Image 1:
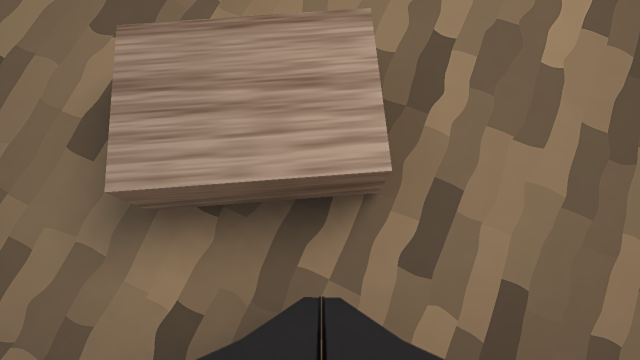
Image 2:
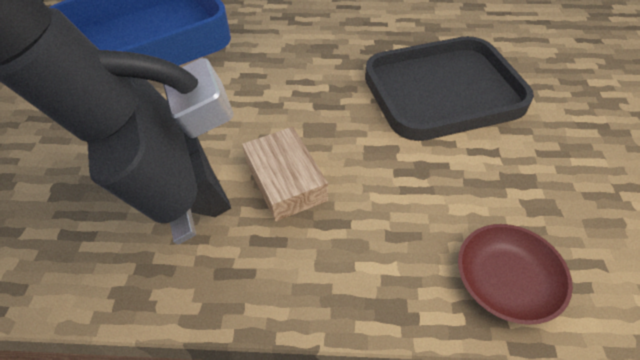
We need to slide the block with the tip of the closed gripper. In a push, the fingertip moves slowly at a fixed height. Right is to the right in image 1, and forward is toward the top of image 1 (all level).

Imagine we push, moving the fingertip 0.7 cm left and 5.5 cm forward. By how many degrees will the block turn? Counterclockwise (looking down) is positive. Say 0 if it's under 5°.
17
